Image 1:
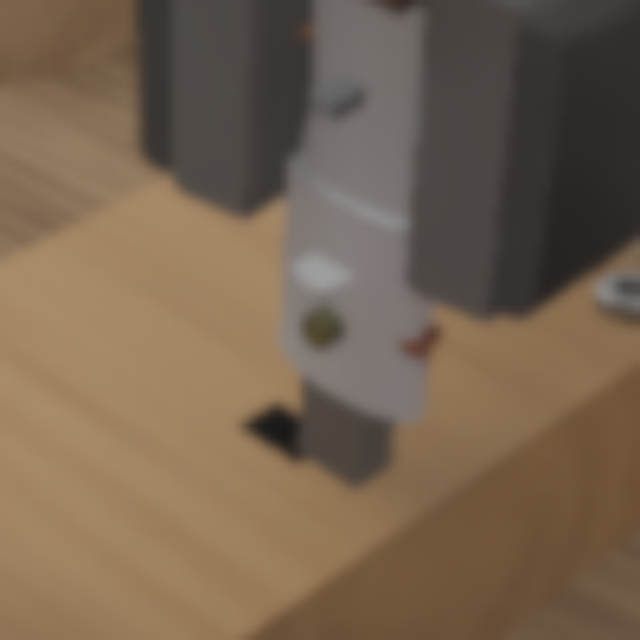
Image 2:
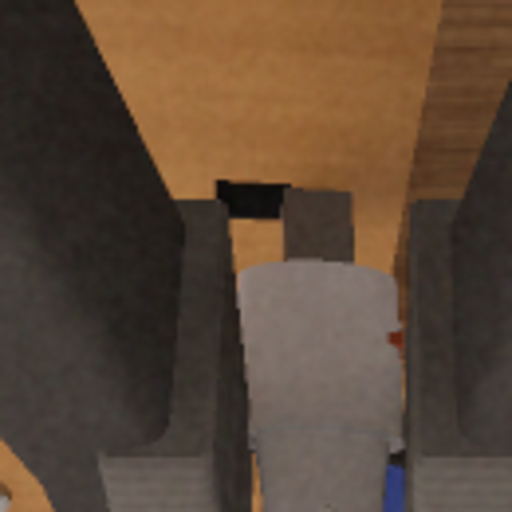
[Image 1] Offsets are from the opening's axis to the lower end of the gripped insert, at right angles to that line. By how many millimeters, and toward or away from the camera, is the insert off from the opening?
3.5 mm toward the camera.
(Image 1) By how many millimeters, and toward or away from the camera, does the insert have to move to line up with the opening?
3.5 mm away from the camera.
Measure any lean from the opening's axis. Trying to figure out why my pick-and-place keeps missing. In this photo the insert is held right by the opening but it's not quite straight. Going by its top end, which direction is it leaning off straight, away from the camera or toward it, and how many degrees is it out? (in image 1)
Toward the camera, 2°
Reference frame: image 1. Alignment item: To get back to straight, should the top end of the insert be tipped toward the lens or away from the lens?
The top end should be tipped 2° away from the lens.
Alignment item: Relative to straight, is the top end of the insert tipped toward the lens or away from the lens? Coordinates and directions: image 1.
The top end is tipped 2° toward the lens.
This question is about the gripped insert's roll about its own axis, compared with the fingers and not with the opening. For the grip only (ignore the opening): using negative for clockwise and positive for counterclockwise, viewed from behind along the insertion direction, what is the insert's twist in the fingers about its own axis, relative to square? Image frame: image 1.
-7°
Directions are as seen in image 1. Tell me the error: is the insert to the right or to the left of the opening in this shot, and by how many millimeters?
To the right, 4.7 millimeters
